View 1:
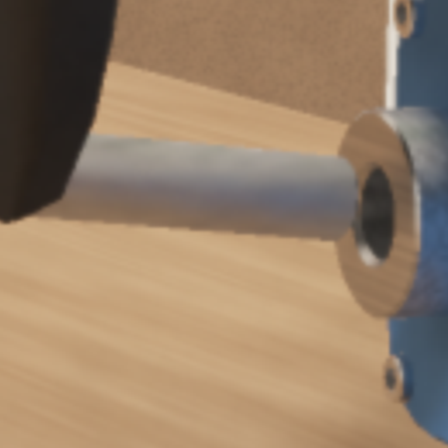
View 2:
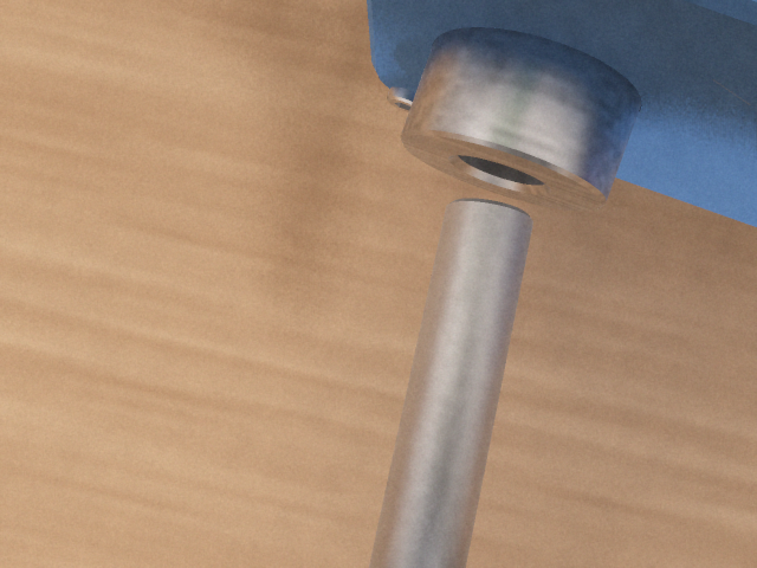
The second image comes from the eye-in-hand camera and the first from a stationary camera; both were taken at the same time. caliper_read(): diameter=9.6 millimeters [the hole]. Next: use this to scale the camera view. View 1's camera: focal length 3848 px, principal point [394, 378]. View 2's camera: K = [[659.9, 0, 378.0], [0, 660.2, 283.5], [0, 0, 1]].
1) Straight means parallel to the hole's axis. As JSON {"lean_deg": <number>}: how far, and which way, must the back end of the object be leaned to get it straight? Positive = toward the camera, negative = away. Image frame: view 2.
{"lean_deg": -7.1}
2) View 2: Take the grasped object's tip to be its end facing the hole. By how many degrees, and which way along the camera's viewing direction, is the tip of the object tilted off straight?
7.1° away from the camera
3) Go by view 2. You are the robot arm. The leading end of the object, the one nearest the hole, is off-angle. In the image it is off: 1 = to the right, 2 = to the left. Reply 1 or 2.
2
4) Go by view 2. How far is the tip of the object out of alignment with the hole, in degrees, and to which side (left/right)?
7.8 degrees, left
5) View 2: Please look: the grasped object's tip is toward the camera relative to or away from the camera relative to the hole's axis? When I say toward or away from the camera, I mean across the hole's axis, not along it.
Toward
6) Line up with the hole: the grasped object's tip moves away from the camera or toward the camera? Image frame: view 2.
Away
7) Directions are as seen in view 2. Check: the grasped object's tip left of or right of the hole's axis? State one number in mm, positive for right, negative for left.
0.4
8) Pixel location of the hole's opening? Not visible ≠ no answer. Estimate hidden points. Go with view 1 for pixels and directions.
[372, 214]
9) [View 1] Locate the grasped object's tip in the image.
[338, 199]
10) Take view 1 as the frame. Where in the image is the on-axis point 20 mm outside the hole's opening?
[195, 222]
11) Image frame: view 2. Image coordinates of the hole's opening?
[498, 175]
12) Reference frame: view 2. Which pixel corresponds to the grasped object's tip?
[490, 211]
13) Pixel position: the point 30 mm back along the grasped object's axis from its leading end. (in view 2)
[428, 510]
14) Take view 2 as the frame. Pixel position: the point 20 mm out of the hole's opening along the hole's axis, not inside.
[434, 356]
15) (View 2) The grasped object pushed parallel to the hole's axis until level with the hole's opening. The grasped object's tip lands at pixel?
[503, 173]
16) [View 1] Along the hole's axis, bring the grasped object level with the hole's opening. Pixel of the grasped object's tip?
[373, 197]
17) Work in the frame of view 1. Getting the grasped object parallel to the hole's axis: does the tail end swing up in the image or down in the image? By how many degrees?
Down, 6.4°
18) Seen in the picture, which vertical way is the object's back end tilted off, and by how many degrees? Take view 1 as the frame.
Up, 6.4°
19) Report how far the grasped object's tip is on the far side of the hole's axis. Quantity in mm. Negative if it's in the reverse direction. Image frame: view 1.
-0.5
